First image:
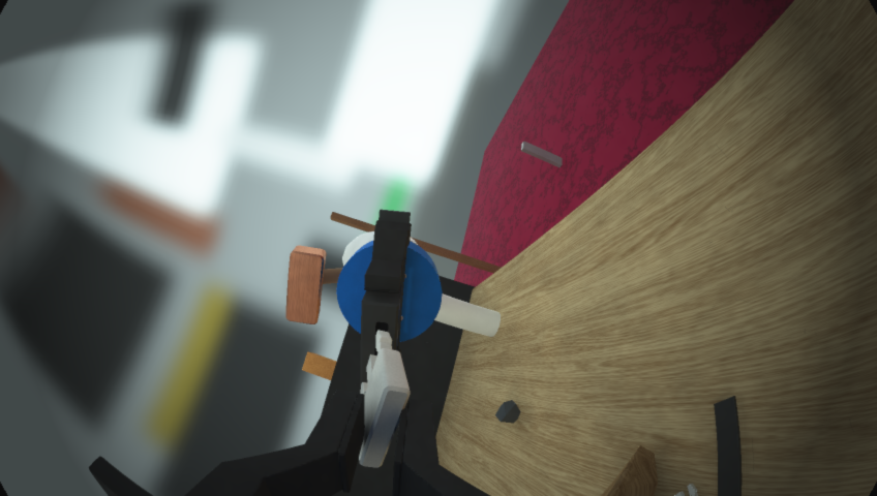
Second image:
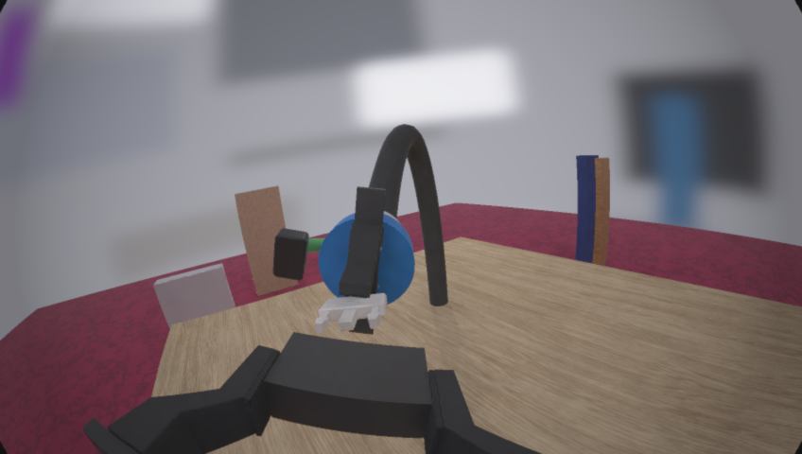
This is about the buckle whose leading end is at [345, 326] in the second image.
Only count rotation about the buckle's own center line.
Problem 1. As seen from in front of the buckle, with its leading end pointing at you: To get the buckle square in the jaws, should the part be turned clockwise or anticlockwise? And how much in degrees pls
Clockwise, 13 degrees
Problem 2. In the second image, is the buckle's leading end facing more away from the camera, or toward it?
Toward
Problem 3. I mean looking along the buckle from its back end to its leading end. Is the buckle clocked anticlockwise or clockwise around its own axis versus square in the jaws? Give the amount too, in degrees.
Clockwise, 13 degrees
